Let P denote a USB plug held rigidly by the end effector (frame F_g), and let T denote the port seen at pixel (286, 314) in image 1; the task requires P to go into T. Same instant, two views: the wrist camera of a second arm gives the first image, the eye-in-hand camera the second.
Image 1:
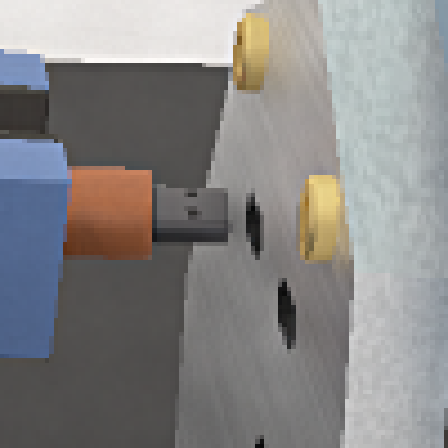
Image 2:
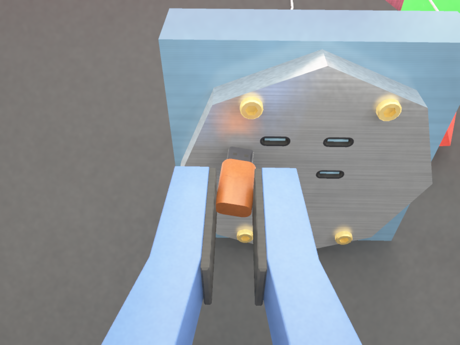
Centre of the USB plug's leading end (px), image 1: (228, 216)
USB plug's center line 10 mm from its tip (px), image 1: (119, 213)
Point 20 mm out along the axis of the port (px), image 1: (47, 297)
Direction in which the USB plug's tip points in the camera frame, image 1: [1.00, 0.03, 0.00]
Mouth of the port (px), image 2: (338, 142)
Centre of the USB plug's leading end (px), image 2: (241, 150)
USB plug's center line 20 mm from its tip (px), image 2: (234, 198)
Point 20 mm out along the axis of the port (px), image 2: (351, 187)
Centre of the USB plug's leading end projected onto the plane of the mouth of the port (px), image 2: (241, 149)
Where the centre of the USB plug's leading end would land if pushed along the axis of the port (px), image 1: (233, 217)
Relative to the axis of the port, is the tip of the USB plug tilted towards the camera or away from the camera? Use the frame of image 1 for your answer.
Towards
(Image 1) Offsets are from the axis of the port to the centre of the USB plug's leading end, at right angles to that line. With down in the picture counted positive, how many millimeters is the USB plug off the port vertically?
-8 mm
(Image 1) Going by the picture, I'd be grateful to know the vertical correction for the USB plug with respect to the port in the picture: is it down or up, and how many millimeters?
Down, 8 mm
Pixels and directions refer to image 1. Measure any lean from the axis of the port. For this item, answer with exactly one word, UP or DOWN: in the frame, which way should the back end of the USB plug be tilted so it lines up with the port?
UP
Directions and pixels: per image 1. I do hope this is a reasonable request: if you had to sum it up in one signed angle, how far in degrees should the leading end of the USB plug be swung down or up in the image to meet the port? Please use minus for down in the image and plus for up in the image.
-3°
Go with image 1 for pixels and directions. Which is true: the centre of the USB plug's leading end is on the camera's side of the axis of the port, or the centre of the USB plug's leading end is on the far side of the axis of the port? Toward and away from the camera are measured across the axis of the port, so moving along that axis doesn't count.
Far side
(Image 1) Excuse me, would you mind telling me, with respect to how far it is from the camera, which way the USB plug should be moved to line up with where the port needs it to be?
Nearer the camera
